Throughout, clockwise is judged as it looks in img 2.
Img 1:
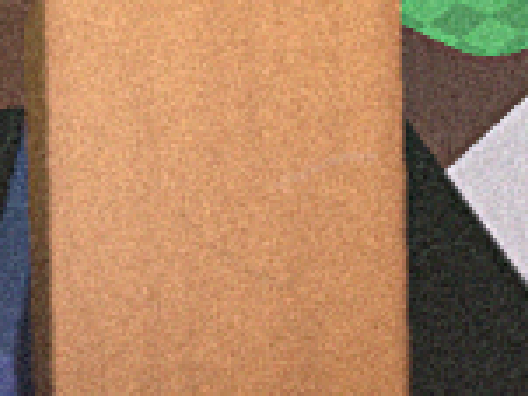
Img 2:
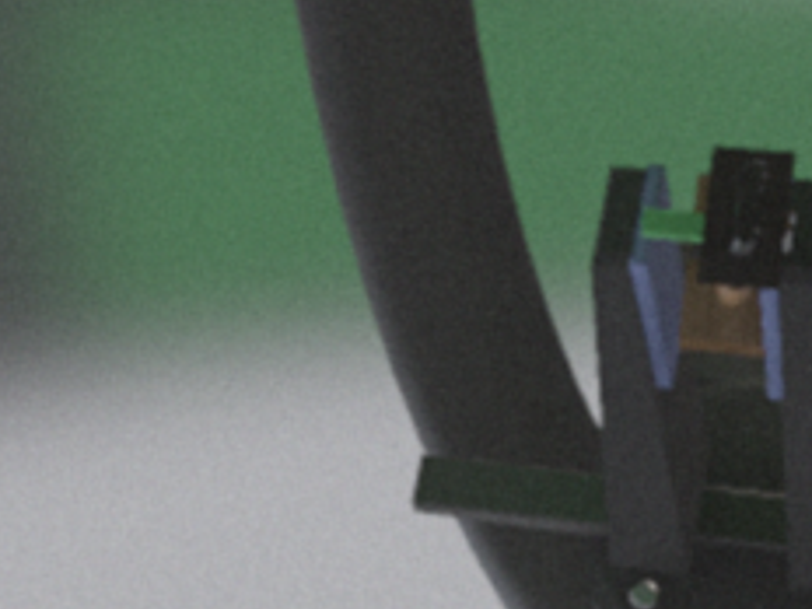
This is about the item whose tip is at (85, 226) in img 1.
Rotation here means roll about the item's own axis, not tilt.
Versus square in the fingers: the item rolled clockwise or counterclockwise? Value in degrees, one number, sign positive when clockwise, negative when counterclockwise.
0
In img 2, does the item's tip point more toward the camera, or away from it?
toward
